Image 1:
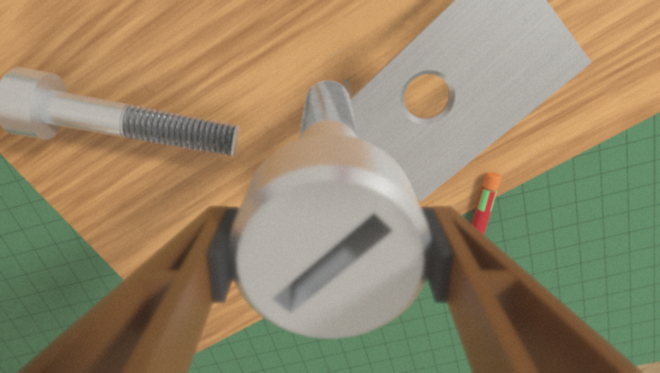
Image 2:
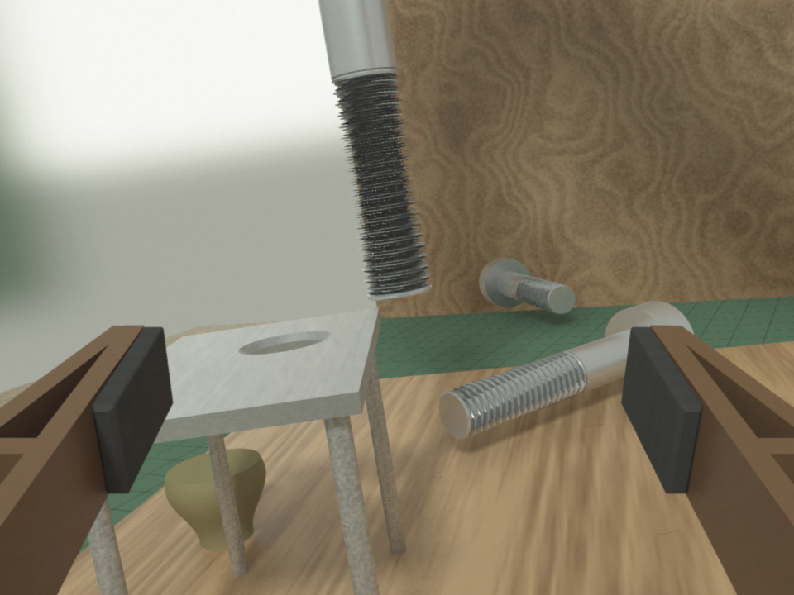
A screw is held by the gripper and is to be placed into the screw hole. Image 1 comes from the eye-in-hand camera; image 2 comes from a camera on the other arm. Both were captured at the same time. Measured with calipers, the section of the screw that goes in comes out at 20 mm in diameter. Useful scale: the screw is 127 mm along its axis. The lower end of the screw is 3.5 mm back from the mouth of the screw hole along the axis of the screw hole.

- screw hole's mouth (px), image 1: (427, 98)
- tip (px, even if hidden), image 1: (328, 102)
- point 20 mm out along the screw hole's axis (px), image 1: (437, 109)
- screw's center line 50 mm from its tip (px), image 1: (328, 137)
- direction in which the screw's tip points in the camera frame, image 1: [-0.01, -0.41, 0.91]
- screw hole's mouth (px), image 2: (285, 342)
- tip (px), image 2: (399, 293)
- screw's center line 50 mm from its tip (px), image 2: (372, 124)
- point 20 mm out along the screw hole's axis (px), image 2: (271, 266)
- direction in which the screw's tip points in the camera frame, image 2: [0.16, 0.98, 0.14]
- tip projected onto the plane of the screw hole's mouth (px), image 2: (401, 305)
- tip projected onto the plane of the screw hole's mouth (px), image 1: (328, 100)
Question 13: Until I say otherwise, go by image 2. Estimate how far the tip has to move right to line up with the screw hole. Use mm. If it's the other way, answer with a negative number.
-33.3
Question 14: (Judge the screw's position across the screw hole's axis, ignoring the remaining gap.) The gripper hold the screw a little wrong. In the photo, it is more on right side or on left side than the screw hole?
Right side
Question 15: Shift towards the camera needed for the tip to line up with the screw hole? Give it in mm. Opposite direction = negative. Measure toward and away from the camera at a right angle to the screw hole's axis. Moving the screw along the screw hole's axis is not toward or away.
28.8
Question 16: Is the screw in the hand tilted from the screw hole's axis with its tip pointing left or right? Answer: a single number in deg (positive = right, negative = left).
0
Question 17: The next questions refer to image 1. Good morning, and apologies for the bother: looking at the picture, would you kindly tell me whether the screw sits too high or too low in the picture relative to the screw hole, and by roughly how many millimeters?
Too low, by 1.1 mm
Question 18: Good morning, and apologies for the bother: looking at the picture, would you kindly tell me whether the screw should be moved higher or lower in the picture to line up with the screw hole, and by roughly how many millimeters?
Higher, by 1.1 mm
